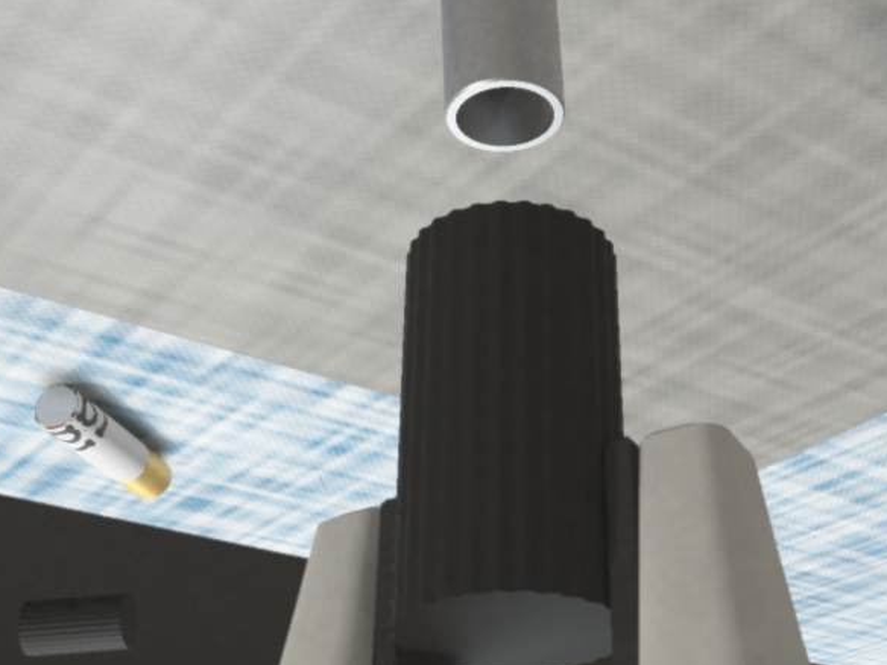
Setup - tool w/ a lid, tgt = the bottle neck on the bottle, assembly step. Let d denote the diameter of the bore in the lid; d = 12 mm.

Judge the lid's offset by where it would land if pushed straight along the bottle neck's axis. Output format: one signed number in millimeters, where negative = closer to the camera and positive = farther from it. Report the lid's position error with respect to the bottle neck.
-3

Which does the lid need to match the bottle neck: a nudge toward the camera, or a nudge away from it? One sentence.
It needs a nudge away from the camera.

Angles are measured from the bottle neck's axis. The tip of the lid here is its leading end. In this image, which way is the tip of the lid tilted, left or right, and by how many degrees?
Right, 3 degrees

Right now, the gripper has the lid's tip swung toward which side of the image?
Right

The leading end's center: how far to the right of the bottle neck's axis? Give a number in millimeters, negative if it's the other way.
0

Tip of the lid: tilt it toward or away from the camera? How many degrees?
Toward, 3°

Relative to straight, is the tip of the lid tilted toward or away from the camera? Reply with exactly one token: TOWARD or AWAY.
AWAY

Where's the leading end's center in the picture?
(511, 262)

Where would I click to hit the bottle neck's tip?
(505, 117)

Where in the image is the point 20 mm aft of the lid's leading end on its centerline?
(511, 495)

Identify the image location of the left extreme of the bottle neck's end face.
(444, 120)

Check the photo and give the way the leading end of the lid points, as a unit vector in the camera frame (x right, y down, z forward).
[-0.01, -0.87, 0.50]

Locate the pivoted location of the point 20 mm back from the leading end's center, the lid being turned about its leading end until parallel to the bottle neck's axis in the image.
(524, 500)

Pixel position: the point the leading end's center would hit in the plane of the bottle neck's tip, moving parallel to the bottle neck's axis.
(502, 94)
